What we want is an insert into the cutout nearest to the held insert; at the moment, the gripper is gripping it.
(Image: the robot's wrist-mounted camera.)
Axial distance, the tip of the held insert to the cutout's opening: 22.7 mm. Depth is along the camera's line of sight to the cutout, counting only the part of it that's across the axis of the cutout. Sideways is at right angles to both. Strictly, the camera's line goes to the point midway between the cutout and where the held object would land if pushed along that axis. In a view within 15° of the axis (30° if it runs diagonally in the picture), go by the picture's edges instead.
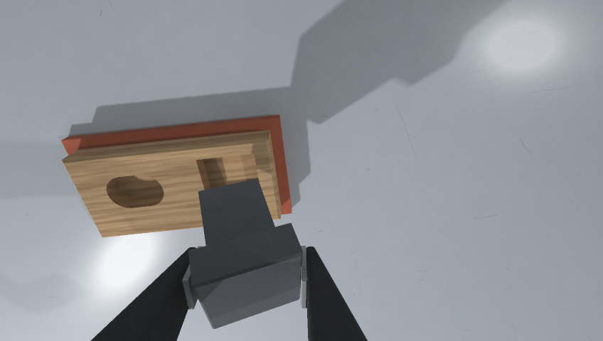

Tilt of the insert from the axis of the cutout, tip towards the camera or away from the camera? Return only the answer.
towards
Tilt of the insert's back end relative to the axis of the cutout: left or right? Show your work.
Tip at (232,203)
50 mm back along its center line: (253,288)
If it were straight, that would be at (212,274)
The difference has a component of 44.8 px right
At about 2.44 px/mm, that's 44.8 / 2.44 = 18.4 mm
Its back end leans asin(18.4 / 50) = 22° that way, so its tip points left
Answer: right
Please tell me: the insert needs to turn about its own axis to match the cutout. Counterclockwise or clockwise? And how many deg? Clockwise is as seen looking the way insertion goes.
4 deg counterclockwise
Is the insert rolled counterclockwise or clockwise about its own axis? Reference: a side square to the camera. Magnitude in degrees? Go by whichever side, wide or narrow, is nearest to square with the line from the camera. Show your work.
Across its tip, its midline runs from (204,210) to (259,197)
Square to the camera, that would run from (204,211) to (259,196)
So it's rolled about 2° clockwise
Answer: 2 deg clockwise
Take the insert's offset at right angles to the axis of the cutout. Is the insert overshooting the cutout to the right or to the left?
right
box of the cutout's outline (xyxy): [195, 153, 262, 207]
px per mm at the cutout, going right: 1.7
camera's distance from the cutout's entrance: 18.5 cm
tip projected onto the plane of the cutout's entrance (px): (238,183)
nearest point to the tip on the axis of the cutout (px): (224,202)
